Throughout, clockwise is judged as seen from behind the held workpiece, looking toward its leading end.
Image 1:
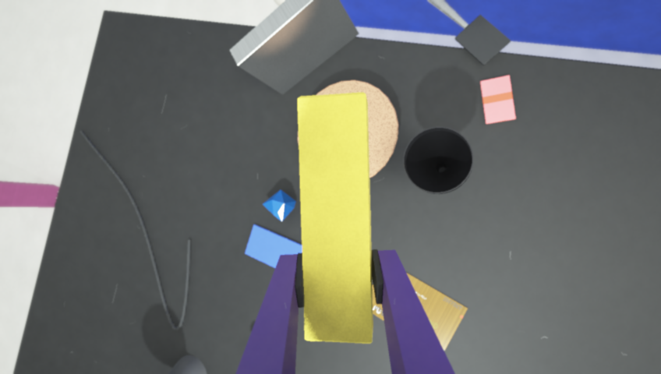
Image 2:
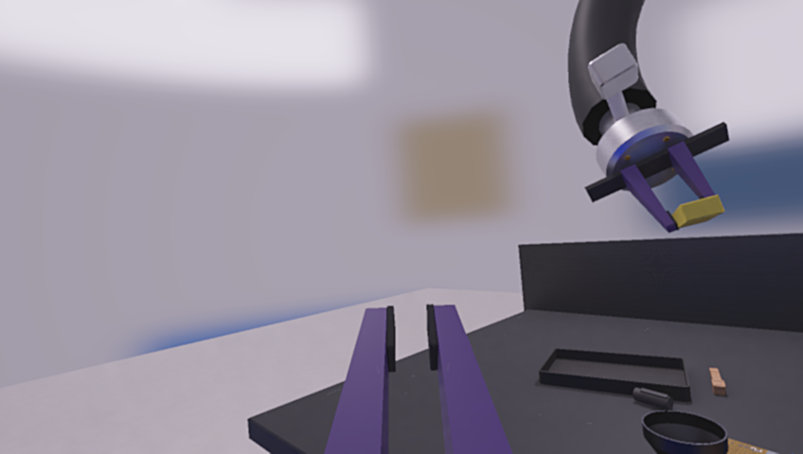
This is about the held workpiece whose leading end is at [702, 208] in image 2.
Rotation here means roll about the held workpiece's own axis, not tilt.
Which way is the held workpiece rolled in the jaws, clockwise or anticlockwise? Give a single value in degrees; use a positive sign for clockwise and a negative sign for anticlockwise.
-9

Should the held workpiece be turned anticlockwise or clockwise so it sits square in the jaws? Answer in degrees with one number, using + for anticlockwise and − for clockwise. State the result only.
-9
